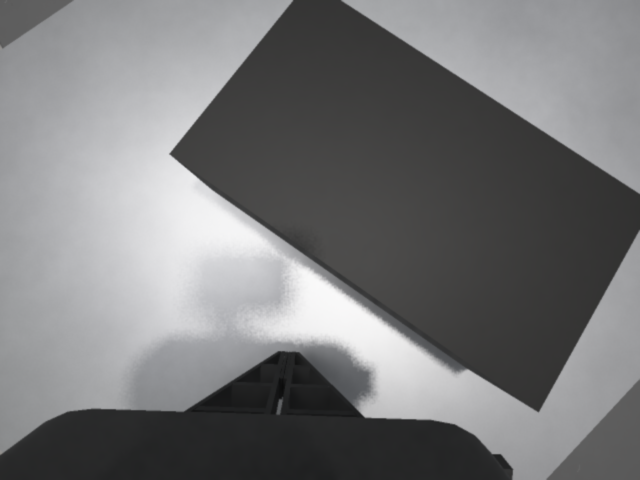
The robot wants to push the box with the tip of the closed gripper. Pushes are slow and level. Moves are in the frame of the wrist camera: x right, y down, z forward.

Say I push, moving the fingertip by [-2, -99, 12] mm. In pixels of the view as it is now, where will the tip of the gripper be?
[286, 171]

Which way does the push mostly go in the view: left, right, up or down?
up

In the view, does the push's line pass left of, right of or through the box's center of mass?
Left of it

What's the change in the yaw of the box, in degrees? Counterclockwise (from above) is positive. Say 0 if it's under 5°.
-22

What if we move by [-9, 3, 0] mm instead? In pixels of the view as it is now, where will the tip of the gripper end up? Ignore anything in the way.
[271, 366]

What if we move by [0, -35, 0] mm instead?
[288, 292]
